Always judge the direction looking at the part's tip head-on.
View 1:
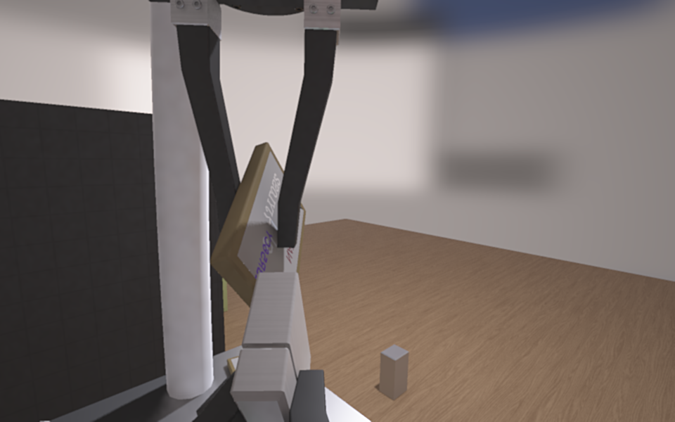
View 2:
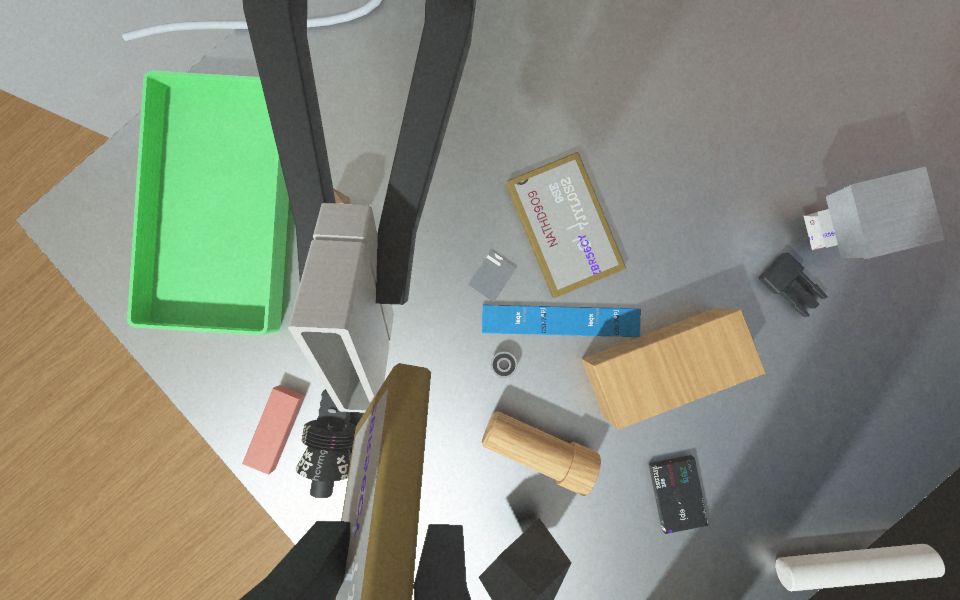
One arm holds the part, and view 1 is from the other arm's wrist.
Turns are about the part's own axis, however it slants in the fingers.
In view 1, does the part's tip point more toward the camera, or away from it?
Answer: toward
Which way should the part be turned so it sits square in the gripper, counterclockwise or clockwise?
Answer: clockwise
